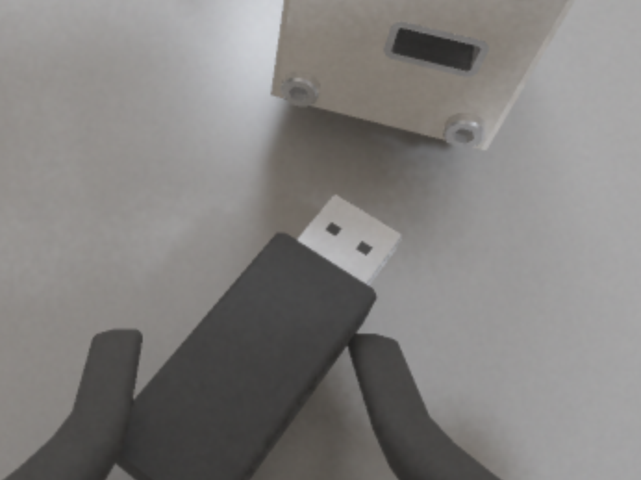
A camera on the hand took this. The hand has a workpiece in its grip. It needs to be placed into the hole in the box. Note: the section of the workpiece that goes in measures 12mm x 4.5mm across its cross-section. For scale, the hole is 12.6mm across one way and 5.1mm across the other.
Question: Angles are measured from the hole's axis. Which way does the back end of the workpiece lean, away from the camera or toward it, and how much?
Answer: Toward the camera, 3 degrees.
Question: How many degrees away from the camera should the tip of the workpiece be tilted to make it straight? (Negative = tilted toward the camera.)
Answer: -3°
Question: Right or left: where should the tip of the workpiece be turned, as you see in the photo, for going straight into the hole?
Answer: left
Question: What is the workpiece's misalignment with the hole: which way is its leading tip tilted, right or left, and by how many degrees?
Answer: Right, 19 degrees
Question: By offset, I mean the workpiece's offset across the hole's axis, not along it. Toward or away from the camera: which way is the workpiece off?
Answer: Away from the camera
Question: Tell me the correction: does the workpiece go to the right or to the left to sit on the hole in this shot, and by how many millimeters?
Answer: To the right, 3.9 millimeters
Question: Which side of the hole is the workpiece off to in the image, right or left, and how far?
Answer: Left, 3.9 mm
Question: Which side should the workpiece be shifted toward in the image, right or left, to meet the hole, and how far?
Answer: Right, 3.9 mm
